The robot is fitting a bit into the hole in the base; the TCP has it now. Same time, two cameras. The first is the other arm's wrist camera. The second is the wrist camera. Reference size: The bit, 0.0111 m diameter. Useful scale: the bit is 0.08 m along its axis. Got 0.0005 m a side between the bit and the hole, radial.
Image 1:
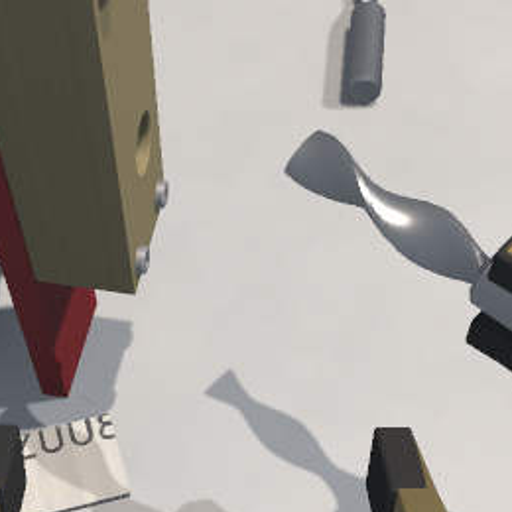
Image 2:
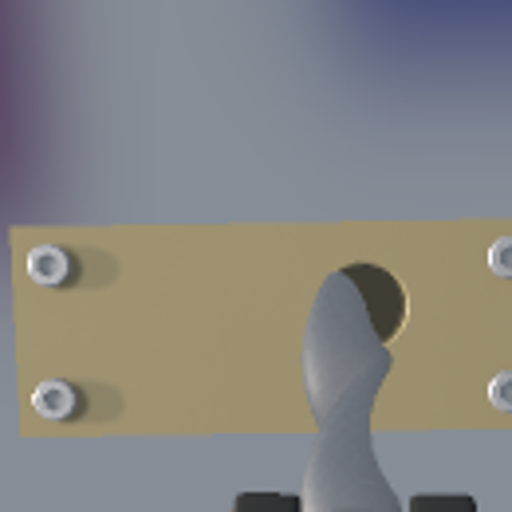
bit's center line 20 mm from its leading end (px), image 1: [381, 204]
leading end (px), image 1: [303, 151]
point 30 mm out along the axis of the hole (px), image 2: [369, 308]
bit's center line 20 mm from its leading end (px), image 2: [348, 403]
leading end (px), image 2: [346, 307]
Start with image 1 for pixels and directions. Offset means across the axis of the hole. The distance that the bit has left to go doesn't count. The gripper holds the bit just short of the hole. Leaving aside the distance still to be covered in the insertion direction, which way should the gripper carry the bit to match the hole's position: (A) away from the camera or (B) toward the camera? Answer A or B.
A
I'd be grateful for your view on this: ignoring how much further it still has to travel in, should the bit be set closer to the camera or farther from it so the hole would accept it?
farther
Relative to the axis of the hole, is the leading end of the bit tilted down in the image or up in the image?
up
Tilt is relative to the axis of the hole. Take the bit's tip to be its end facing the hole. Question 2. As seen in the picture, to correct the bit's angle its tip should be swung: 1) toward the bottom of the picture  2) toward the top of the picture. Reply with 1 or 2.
1
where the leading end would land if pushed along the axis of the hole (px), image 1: [142, 131]
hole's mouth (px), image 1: [143, 143]
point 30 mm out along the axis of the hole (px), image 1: [289, 162]
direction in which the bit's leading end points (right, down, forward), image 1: [-0.71, -0.62, 0.34]
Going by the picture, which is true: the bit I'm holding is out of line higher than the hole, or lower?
higher
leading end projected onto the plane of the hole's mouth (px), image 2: [344, 306]
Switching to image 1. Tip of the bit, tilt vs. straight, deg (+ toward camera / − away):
-25°
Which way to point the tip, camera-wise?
Toward the camera.
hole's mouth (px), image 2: [365, 306]
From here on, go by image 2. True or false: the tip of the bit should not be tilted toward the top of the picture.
True
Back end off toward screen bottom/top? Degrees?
Toward screen bottom, 33°
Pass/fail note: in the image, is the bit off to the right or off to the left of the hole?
Off to the left
